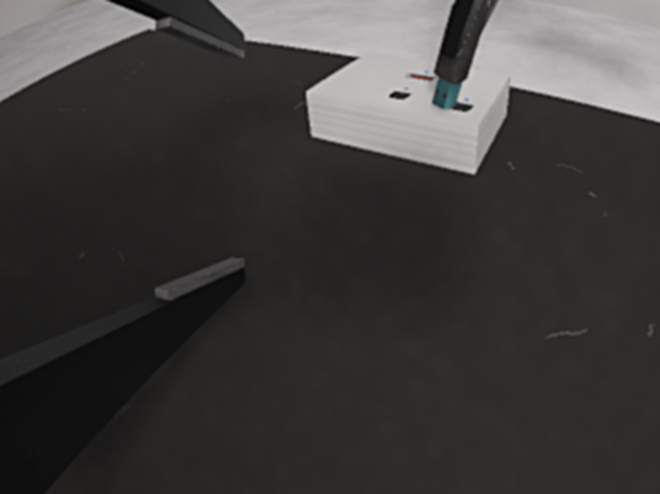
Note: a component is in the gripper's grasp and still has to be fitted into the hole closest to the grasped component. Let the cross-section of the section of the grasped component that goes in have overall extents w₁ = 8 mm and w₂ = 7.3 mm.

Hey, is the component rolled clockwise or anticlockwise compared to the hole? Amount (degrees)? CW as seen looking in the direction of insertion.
Unclear from this view: probably between 46.0° clockwise and 6.0° clockwise. A closer look or another angle would help.

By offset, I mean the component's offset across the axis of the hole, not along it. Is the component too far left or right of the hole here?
left

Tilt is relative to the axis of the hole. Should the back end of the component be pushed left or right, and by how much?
Left, 11.9°

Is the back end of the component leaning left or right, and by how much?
Right, 11.9°

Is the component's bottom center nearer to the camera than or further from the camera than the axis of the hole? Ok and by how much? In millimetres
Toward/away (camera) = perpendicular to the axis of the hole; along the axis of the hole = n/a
Nearer, 3 mm

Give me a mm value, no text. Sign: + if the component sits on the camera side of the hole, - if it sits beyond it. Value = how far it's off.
3

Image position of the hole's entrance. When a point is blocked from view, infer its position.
(461, 107)

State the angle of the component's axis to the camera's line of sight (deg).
62.3°

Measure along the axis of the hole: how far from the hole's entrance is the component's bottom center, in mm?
2 mm

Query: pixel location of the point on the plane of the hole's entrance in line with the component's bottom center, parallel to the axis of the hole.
(442, 109)

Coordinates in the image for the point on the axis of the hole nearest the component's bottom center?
(461, 101)
